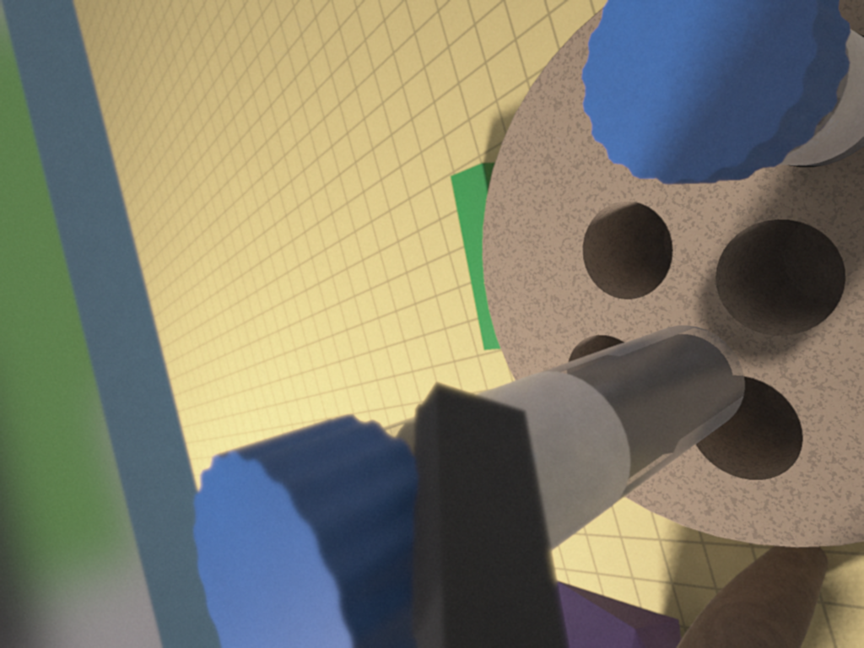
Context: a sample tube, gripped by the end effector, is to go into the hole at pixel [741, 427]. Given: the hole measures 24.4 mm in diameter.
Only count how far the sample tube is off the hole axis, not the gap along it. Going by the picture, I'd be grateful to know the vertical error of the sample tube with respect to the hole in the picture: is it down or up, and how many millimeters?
Up, 12.3 mm
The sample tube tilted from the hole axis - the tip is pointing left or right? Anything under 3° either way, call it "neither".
neither
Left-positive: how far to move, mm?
-8.9 mm
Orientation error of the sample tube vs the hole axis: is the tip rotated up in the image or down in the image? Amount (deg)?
2° down
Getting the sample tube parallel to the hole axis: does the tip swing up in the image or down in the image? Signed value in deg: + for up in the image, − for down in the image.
2
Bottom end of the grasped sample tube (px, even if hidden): x=688, y=377
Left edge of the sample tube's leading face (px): x=642, y=366
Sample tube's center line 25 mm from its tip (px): x=636, y=404
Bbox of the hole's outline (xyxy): [687, 375, 802, 480]
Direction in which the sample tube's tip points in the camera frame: [0.70, -0.14, 0.70]
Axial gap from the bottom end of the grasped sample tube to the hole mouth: 10.3 mm
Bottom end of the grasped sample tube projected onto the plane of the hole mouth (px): x=707, y=367
